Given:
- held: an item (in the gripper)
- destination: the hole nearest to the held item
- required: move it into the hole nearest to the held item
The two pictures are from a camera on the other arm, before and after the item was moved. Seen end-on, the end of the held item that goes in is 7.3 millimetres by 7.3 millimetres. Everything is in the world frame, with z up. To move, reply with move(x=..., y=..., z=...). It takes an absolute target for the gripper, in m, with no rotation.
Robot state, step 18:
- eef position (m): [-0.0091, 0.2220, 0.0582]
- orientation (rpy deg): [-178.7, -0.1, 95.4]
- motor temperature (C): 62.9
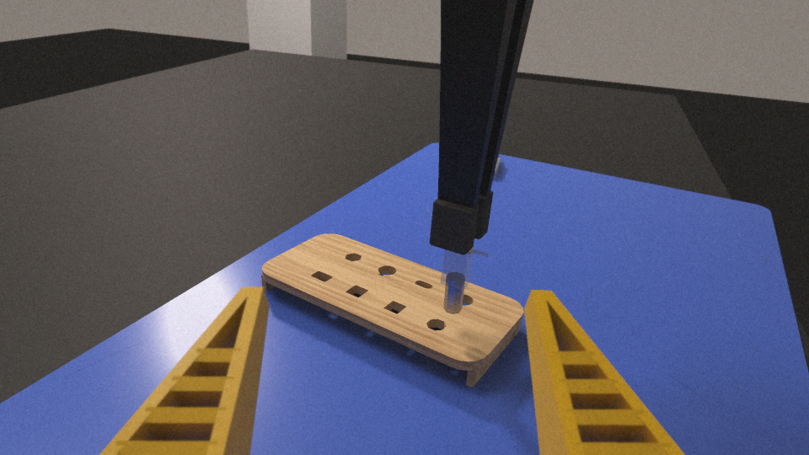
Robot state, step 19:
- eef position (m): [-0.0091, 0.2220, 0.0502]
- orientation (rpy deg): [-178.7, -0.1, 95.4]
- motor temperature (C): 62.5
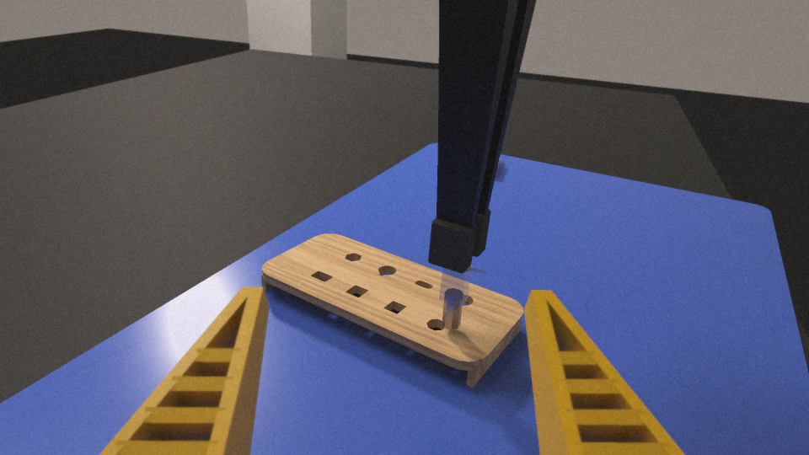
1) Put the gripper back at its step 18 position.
move(x=-0.0091, y=0.2220, z=0.0582)

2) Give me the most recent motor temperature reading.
62.5 C
